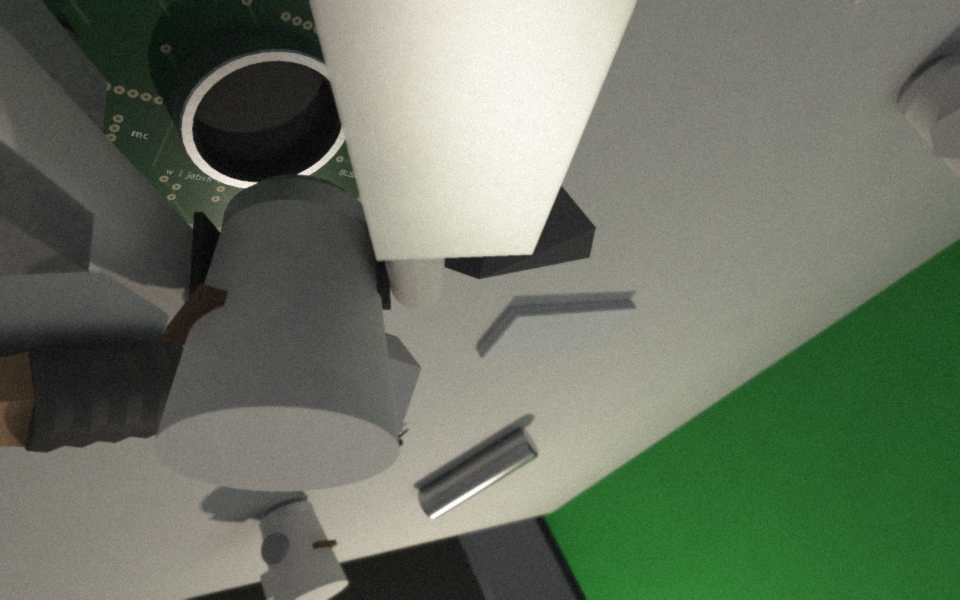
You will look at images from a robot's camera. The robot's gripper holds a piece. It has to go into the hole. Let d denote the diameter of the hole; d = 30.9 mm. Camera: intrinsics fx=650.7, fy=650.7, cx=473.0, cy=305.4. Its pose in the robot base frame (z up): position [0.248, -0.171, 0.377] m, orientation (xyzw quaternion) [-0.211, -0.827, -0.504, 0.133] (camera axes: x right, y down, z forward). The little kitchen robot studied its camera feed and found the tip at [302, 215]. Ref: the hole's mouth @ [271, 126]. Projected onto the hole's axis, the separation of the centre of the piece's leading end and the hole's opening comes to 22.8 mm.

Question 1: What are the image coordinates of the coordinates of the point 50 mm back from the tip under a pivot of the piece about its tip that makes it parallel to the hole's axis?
[392, 420]

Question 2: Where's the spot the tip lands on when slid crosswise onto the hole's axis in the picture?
[304, 199]

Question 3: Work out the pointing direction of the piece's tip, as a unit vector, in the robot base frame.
[-0.34, 0.13, -0.93]

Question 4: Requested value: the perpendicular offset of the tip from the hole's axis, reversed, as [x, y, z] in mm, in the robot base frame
[-2.4, -3.8, 0.0]

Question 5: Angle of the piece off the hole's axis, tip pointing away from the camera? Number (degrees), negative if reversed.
4

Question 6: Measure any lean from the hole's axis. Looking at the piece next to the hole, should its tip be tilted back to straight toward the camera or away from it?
Its tip should be tilted back toward the camera.

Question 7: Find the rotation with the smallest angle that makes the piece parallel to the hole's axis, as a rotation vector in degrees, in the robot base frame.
[-7, -20, 0]

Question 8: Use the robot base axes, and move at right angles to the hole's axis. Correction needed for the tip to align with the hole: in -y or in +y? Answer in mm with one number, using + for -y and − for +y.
4

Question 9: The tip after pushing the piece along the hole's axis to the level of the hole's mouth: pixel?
[270, 142]

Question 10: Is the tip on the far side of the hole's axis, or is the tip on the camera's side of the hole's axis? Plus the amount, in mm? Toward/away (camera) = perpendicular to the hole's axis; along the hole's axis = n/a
Far side, 4 mm

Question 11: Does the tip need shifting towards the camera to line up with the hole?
Yes

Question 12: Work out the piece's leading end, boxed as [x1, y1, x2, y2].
[242, 174, 360, 250]

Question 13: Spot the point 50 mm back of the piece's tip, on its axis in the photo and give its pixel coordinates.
[282, 443]

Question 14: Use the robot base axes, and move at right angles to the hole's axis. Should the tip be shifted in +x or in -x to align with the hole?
-x

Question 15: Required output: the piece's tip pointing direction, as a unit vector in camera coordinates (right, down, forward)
[-0.08, -0.84, 0.54]

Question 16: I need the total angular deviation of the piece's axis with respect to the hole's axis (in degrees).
21°
